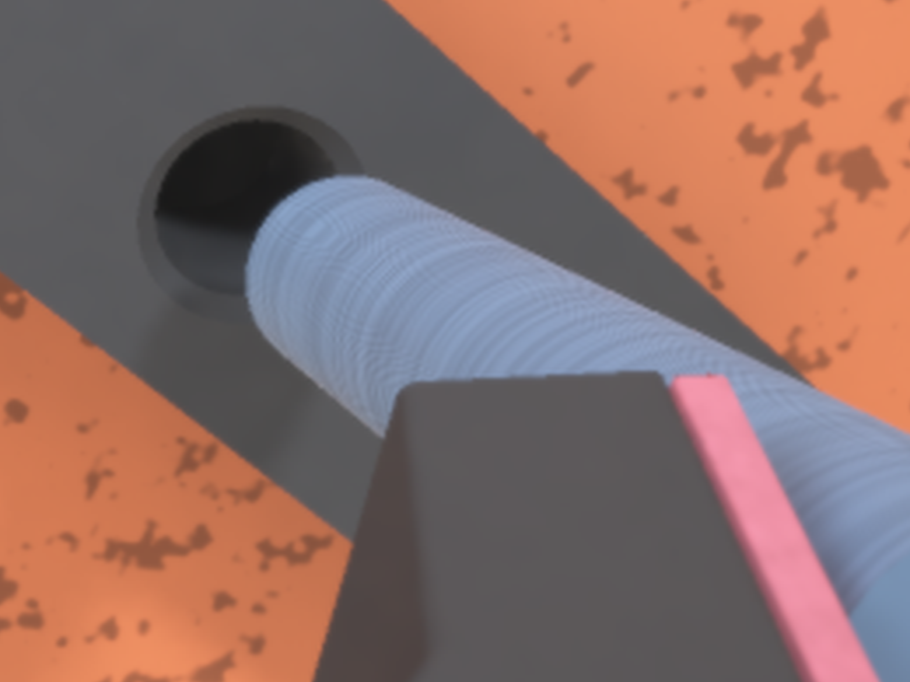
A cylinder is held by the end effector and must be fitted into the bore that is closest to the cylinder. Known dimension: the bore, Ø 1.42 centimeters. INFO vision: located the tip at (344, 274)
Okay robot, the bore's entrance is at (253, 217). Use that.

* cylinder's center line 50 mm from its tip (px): (734, 527)
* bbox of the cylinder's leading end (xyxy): [246, 176, 440, 371]
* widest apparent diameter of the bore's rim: 193 px
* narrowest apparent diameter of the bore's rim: 171 px
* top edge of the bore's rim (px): (260, 127)
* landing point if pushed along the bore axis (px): (299, 210)

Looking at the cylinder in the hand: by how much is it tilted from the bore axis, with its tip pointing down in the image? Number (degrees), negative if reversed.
11

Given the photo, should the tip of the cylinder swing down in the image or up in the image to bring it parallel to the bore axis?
up

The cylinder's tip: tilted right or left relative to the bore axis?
left

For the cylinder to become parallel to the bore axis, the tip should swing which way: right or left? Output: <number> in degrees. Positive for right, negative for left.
2
